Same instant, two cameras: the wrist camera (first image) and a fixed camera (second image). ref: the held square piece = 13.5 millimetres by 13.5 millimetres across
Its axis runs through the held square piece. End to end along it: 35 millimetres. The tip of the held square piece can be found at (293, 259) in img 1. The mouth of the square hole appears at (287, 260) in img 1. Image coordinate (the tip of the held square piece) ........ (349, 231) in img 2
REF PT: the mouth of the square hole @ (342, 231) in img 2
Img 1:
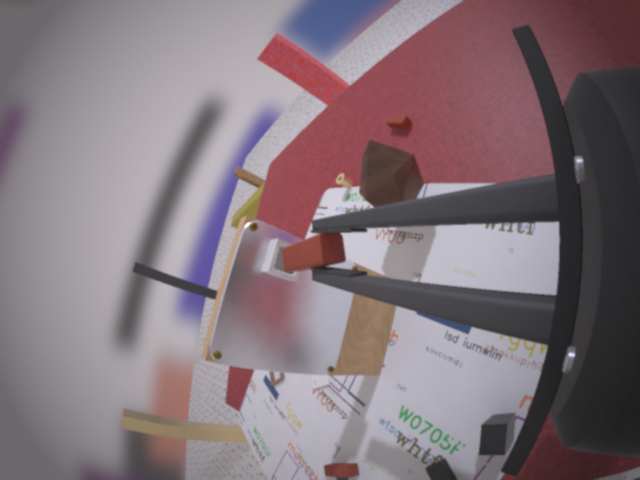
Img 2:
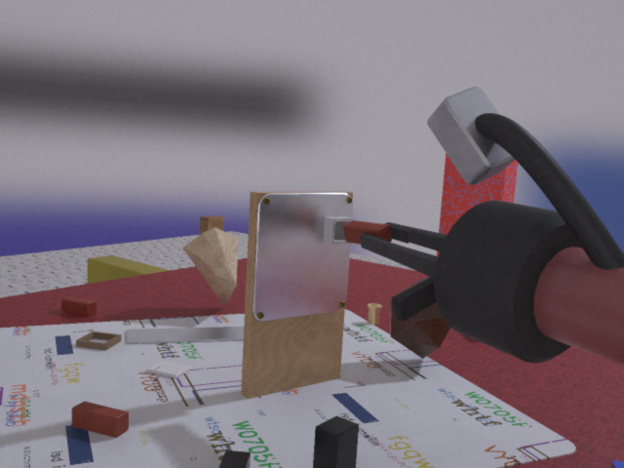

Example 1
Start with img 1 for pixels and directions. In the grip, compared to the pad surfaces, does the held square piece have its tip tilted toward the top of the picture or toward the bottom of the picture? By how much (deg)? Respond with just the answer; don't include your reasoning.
11.9° down

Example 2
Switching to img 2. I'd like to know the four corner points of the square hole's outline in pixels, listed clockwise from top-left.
(335, 222), (349, 221), (348, 239), (334, 240)

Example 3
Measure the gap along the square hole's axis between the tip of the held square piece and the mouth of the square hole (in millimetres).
9

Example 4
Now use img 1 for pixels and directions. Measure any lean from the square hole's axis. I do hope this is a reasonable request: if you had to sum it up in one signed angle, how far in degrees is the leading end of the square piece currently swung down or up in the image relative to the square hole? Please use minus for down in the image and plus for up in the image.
-7.2°

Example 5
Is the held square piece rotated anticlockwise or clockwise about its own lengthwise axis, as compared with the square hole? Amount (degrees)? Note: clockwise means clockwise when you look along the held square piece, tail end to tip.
20.7° anticlockwise

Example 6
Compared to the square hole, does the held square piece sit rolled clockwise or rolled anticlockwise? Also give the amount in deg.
20.7° anticlockwise

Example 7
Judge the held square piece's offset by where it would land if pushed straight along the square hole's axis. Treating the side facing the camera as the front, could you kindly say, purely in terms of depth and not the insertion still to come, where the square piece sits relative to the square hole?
In front of it

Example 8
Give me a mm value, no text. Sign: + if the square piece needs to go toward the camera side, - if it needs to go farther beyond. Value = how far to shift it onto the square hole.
-1

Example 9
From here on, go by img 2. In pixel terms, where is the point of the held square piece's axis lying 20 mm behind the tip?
(369, 234)

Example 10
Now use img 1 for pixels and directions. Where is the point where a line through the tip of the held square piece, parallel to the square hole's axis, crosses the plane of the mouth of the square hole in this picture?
(285, 259)

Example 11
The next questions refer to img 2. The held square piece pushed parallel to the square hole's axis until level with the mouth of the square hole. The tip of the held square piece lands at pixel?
(342, 229)

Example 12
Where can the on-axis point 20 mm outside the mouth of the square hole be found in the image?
(359, 235)

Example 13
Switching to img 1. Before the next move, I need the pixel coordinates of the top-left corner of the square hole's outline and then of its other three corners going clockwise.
(280, 244), (300, 252), (294, 275), (273, 268)

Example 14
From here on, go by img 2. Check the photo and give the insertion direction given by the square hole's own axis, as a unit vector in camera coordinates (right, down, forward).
[-0.59, -0.15, 0.79]

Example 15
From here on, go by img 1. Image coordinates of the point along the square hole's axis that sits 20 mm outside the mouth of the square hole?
(306, 259)

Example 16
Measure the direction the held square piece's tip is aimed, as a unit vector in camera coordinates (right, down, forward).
[-0.58, 0.21, 0.79]

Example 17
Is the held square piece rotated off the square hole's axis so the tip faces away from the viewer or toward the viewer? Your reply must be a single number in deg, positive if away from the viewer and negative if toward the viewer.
+0.2
